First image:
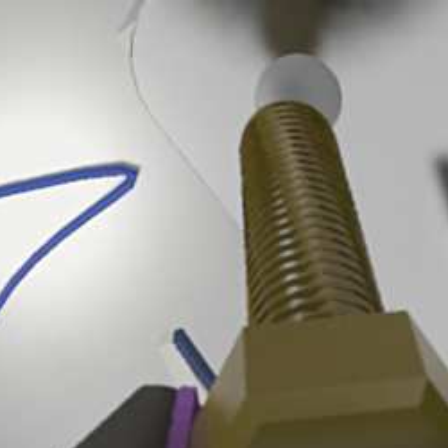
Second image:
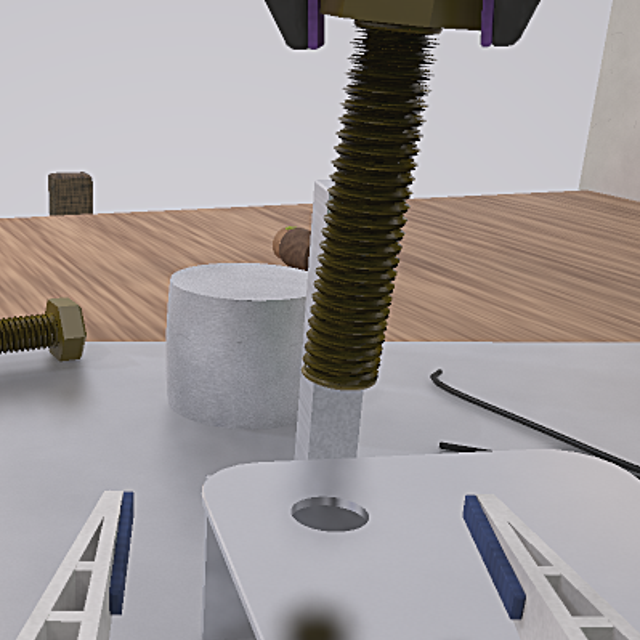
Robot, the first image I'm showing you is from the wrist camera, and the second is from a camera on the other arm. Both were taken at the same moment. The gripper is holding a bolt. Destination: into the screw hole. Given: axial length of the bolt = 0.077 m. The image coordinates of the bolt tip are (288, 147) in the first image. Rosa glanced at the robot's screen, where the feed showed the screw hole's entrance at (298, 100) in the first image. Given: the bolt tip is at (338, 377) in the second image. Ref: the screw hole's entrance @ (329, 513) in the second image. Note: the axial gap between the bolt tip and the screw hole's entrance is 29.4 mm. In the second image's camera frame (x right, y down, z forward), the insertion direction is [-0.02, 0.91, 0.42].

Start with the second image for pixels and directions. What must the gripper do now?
Tilt the bolt's rear end 4° to the left, pivoting on its leading end. Shift the bolt 1 mm to the right and 3 mm toward the viewer. Then guide it straight in.
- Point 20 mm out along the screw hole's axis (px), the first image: (298, 143)
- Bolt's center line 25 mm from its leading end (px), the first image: (300, 223)
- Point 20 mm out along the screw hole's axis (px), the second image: (337, 426)
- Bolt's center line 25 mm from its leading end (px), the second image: (358, 255)
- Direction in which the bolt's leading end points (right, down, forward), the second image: [-0.09, 0.89, 0.45]
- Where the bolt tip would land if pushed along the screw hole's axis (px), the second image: (326, 506)
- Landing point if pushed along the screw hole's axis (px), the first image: (290, 83)
